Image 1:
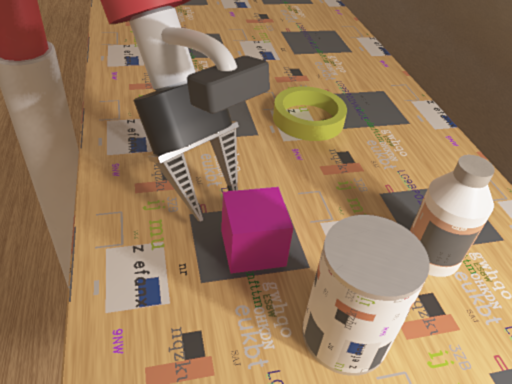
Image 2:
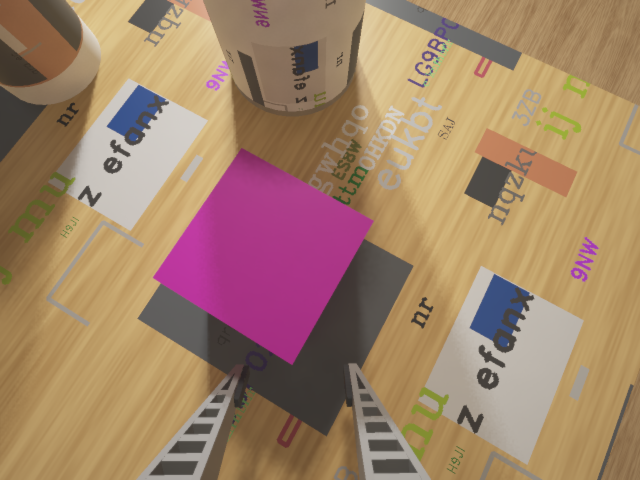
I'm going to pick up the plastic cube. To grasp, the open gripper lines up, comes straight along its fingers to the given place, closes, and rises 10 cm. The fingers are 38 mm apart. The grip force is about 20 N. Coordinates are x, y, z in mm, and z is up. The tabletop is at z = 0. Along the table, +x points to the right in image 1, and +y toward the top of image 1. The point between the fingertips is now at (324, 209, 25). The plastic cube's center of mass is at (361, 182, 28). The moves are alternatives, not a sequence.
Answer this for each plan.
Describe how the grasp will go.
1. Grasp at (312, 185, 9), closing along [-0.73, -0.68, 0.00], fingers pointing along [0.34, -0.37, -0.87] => A finger hits the plastic cube on the way in.
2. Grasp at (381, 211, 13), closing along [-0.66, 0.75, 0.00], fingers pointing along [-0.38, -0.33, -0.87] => It slips out as the fingers close.
